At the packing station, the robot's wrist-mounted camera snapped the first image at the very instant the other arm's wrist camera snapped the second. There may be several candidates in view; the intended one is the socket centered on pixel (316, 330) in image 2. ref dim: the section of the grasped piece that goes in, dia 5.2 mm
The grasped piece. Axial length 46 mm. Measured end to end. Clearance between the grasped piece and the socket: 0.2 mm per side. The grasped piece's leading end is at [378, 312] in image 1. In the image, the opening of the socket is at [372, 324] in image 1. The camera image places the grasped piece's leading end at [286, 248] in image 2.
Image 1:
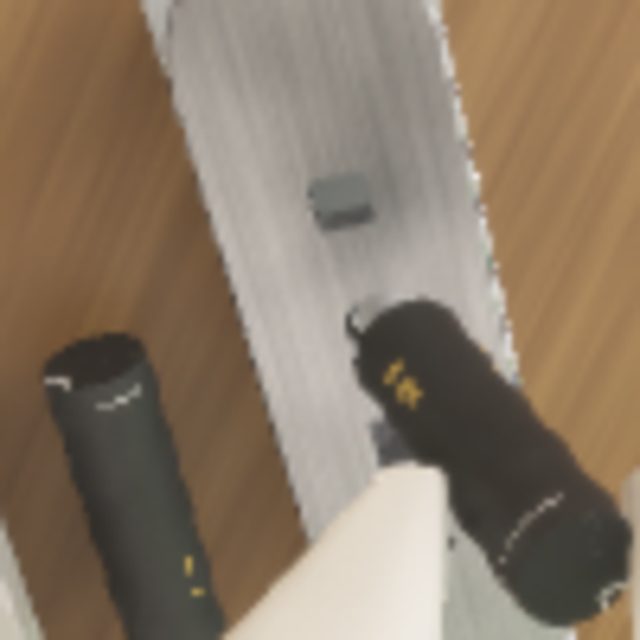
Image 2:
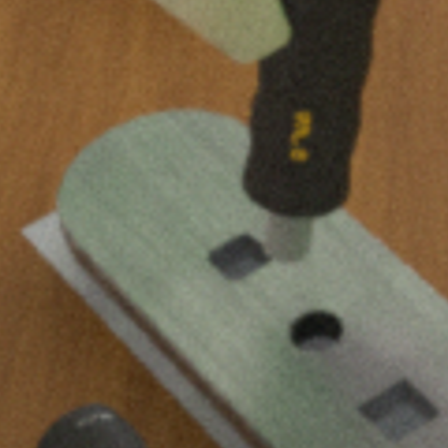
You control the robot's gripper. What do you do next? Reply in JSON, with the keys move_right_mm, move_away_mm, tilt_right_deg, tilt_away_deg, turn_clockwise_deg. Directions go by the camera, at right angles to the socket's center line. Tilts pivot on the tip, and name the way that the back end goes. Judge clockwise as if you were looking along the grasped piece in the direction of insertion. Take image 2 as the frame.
{"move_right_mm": 1.8, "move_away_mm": -5.5, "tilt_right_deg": -13, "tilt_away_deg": -5, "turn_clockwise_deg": 0}
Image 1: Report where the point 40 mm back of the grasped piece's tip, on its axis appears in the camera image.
[548, 530]
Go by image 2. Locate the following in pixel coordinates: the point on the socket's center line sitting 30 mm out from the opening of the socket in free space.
[285, 125]
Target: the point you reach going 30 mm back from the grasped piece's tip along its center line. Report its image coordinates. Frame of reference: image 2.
[321, 7]
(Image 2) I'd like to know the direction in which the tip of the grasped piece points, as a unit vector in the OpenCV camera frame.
[-0.06, 0.68, 0.73]
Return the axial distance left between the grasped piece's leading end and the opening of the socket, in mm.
7.8 mm
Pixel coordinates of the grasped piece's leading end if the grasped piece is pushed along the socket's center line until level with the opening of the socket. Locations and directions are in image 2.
[294, 297]
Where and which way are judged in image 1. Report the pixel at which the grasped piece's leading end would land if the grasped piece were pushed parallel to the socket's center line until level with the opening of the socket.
[371, 276]
